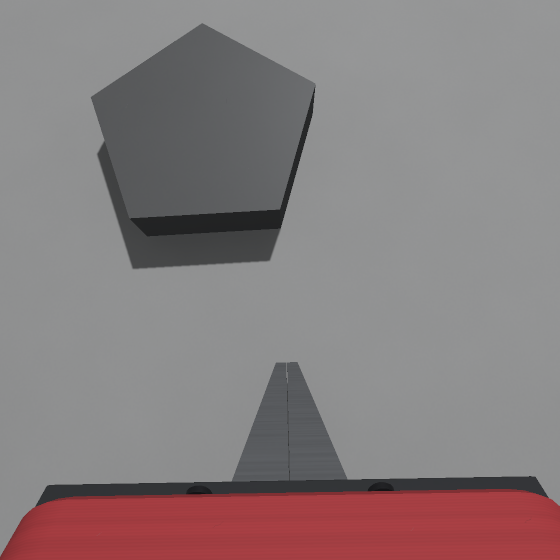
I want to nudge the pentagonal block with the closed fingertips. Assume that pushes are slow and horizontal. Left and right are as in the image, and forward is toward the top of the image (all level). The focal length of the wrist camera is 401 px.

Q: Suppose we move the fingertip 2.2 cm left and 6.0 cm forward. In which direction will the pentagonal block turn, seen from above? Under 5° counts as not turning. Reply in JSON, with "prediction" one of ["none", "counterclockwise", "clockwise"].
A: {"prediction": "none"}

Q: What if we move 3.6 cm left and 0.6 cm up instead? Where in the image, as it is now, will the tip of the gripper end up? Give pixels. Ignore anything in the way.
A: (163, 369)

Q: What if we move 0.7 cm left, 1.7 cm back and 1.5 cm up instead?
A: (260, 435)

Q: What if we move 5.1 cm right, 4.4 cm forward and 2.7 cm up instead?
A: (480, 195)

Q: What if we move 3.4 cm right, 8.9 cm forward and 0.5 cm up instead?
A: (384, 103)
